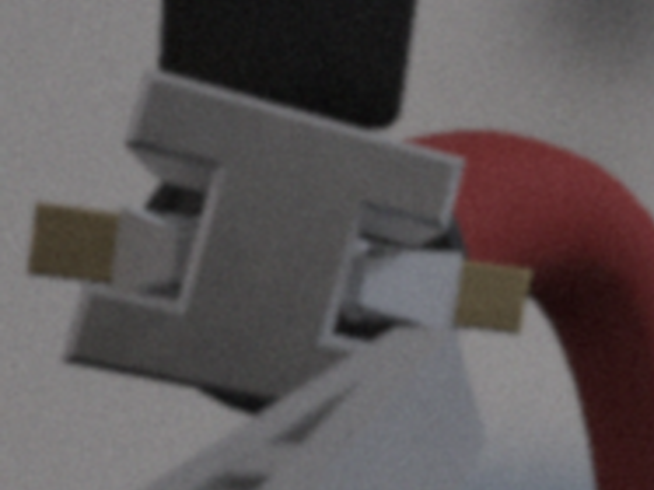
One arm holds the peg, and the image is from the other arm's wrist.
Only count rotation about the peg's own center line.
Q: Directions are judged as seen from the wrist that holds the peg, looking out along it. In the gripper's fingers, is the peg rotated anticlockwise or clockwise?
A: anticlockwise

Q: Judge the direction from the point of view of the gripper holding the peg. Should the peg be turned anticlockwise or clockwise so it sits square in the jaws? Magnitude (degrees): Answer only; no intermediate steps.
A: clockwise, 7°

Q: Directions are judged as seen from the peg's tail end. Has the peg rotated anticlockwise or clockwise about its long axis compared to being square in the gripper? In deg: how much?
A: anticlockwise, 7°
